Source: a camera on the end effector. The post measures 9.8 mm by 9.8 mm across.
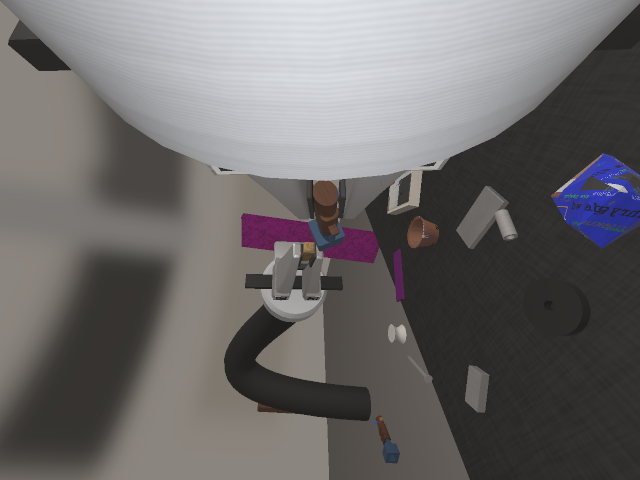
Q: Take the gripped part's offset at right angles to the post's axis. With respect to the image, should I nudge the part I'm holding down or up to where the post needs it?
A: up

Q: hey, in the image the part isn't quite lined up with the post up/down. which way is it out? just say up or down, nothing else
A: down

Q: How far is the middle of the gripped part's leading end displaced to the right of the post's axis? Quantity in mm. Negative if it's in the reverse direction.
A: 4.4

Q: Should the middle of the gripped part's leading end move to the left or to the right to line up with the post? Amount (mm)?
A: 4.4 mm left

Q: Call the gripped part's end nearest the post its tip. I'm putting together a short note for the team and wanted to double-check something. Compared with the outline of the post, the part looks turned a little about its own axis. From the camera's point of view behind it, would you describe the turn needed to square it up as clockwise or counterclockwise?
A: Clockwise

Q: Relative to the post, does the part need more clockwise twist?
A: Yes.

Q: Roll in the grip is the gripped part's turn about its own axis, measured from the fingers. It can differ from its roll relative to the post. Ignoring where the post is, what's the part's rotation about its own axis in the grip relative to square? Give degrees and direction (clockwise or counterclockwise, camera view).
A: 23° counterclockwise

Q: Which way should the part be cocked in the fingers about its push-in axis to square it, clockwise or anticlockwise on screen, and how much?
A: clockwise, 23°

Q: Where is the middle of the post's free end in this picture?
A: (309, 246)

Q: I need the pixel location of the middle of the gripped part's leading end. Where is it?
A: (326, 235)

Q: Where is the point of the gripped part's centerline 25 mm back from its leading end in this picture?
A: (326, 222)

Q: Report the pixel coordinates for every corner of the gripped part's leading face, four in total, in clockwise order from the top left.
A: (309, 229), (333, 219), (344, 241), (319, 252)

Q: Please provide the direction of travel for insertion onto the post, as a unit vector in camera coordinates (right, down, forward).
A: [-0.22, 0.30, 0.93]

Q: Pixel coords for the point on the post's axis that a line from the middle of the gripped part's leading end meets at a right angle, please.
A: (320, 231)

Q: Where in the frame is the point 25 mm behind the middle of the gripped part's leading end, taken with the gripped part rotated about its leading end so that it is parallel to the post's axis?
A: (336, 222)

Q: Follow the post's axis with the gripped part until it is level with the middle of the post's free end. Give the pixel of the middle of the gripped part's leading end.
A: (314, 250)
